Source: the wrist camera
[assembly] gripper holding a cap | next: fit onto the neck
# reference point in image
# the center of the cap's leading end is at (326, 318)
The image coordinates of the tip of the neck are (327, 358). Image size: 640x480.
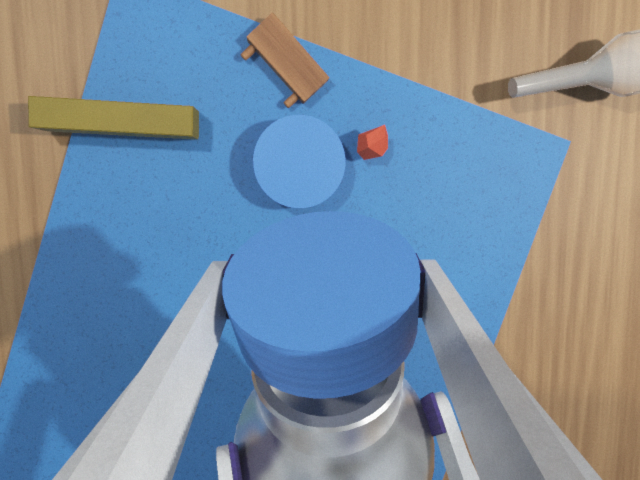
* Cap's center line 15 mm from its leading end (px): (321, 283)
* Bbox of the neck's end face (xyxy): [254, 304, 401, 427]
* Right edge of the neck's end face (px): (400, 353)
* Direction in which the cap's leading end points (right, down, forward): [0.10, 0.76, 0.64]
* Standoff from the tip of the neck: 19 mm
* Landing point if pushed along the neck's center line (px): (329, 357)
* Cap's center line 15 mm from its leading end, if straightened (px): (324, 283)
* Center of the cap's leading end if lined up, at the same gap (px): (324, 319)
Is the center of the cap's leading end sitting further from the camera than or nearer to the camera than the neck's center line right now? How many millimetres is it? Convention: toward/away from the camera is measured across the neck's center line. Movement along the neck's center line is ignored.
0 mm
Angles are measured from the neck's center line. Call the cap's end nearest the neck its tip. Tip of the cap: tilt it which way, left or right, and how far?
3° to the left
